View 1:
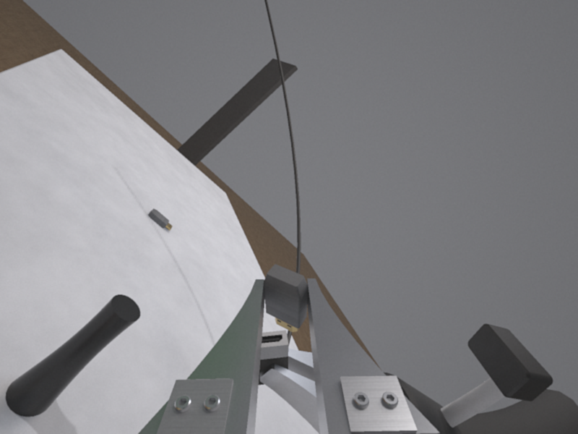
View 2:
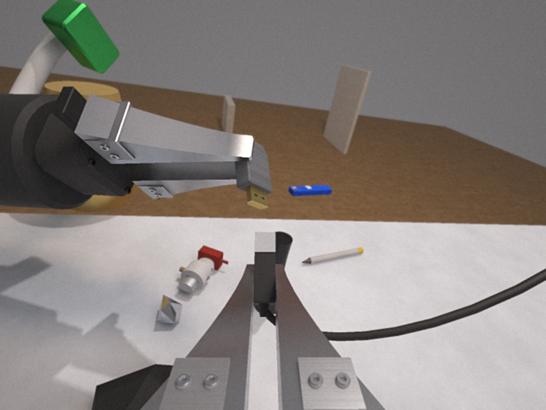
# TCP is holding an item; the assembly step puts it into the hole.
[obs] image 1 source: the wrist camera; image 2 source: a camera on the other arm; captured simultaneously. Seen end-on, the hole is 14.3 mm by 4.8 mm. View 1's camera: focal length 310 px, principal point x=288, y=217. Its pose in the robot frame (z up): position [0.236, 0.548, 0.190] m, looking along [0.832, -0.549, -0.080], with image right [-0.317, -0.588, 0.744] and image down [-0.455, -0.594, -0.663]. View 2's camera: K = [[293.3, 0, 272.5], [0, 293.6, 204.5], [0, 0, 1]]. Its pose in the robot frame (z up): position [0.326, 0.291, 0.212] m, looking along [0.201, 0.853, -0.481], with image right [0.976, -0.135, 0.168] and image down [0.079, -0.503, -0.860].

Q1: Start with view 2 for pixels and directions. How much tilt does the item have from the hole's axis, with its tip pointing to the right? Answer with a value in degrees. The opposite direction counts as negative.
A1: 7

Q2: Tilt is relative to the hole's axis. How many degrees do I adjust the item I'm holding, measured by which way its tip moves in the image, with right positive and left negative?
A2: -7°

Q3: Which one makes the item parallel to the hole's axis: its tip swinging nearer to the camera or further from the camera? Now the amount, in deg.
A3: 2° further

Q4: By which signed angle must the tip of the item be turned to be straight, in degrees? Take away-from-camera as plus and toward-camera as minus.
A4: +2°

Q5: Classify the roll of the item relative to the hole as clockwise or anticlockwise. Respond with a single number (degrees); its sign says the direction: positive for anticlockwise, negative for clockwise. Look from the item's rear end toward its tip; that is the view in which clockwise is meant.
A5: -38

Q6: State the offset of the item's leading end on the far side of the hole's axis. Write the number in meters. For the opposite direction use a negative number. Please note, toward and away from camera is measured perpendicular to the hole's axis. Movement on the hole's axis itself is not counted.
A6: -0.0087

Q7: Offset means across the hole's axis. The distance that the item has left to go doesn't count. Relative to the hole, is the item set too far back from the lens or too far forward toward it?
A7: Too far forward toward the lens, 8.7 mm.

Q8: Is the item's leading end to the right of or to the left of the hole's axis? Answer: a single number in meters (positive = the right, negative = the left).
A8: -0.0045

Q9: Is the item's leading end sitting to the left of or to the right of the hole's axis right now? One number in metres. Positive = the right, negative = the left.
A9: -0.0045

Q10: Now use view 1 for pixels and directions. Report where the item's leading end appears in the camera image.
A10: x=286, y=325

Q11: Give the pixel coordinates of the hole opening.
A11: x=270, y=339

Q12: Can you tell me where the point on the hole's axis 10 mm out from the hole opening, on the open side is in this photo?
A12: x=269, y=326

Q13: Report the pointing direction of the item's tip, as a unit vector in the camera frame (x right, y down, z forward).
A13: [0.01, 0.81, 0.59]

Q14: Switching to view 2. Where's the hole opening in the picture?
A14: x=265, y=237

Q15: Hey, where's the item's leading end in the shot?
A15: x=257, y=205

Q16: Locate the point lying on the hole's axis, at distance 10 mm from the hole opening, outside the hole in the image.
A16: x=265, y=219

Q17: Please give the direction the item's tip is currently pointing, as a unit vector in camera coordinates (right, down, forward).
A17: [0.13, 0.91, -0.39]

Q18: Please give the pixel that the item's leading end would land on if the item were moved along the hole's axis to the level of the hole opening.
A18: x=256, y=232

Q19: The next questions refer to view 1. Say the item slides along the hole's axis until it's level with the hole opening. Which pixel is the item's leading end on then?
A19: x=286, y=343

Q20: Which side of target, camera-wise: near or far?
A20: Near.
